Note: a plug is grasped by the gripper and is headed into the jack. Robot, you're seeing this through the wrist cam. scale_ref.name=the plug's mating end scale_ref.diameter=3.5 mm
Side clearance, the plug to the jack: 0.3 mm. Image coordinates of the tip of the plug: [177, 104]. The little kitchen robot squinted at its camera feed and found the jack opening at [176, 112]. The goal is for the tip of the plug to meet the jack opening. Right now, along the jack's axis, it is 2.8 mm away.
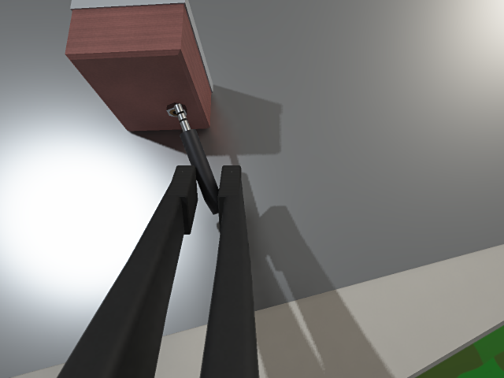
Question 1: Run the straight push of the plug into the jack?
Not yet. Tilt the plug's tail end 23° left and 5° toward the camera, pivoting on its tip. Shift the plug 12.8 mm away from the camera. Then slide it straight in.

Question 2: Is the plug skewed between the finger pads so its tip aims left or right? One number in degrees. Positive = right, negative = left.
-21
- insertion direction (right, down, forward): [0.00, -0.95, 0.31]
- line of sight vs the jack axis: 62°
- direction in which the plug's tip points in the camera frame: [-0.37, -0.92, 0.13]
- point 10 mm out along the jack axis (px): [175, 131]
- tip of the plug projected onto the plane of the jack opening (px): [177, 99]
